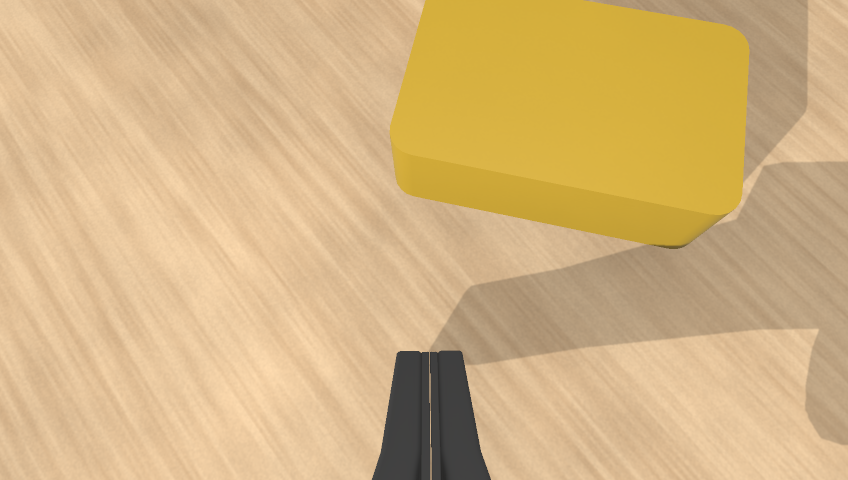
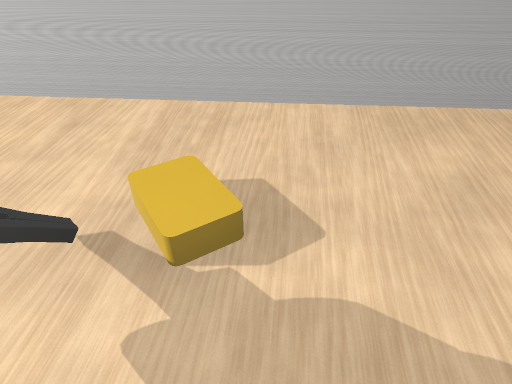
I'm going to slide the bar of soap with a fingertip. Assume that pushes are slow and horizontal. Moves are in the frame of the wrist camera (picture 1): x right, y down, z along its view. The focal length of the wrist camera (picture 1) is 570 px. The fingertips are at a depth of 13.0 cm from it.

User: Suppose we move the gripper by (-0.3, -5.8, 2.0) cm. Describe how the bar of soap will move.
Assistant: It slides, and turns clockwise by about 20° (seen from above).

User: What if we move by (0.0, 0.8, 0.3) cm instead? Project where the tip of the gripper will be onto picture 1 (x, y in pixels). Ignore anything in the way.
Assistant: (429, 398)
